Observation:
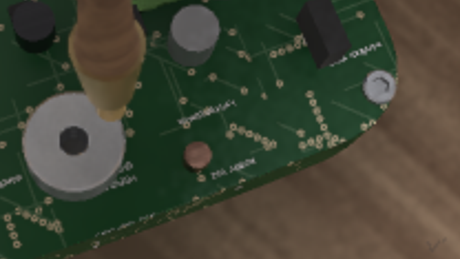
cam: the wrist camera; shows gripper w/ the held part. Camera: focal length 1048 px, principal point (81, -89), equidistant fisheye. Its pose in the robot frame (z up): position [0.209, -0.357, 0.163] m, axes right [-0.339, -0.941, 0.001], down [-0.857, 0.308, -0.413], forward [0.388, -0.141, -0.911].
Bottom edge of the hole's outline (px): (73, 154)
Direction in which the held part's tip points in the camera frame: [0.04, 0.47, 0.88]
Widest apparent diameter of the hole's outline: 30 px
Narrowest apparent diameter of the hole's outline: 29 px
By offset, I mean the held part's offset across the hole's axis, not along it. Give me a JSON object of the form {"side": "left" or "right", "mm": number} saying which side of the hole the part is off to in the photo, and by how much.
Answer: {"side": "right", "mm": 4.6}
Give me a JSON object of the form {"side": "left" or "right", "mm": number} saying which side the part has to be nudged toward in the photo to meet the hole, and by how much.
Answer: {"side": "left", "mm": 4.6}
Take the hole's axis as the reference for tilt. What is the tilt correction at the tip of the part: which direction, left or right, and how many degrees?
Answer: Left, 3°
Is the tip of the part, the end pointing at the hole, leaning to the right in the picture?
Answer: Yes
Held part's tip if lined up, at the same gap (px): (73, 119)
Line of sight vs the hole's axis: 12°
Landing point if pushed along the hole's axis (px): (108, 130)
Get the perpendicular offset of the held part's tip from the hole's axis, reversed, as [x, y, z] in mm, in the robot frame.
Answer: [0.2, 4.8, 0.0]
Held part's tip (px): (110, 107)
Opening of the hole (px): (73, 140)
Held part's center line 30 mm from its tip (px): (105, 16)
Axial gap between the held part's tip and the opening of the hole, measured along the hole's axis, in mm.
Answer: Can't tell exactly when looking along the axis: about 10 to 25 mm. A look from the side would settle it.
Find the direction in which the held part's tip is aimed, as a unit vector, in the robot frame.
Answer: [-0.07, -0.02, -1.00]
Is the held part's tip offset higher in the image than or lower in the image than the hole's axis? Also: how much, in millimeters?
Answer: Higher, 1.4 mm
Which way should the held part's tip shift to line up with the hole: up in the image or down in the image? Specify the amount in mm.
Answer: Down, 1.4 mm
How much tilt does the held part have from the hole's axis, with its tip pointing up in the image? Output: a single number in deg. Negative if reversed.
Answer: -3
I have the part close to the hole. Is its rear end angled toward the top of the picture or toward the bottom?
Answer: Top
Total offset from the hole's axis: 4.8 mm
